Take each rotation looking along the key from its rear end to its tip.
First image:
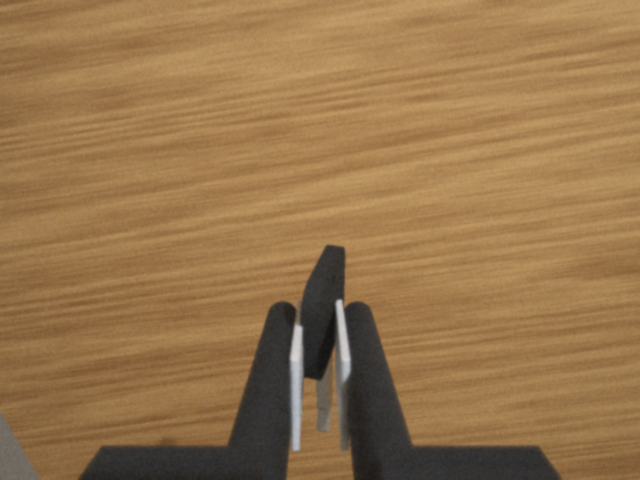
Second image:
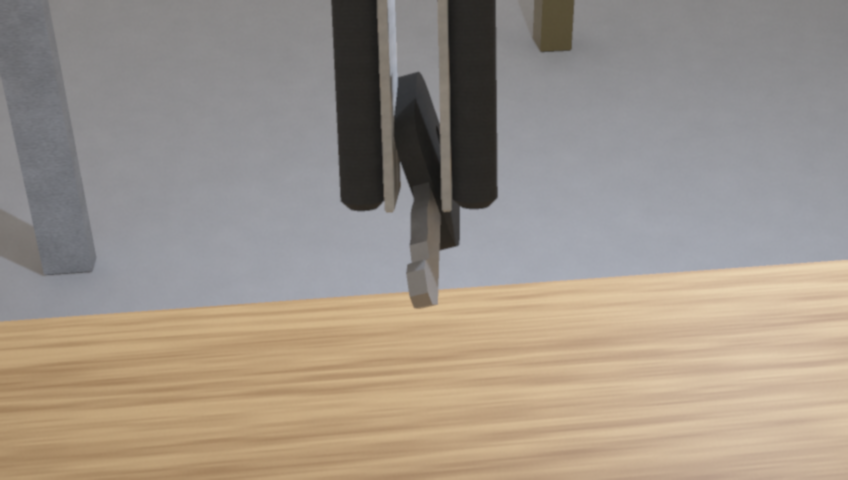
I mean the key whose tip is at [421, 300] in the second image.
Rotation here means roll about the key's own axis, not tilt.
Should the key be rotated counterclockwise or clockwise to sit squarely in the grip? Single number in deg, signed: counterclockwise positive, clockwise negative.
15
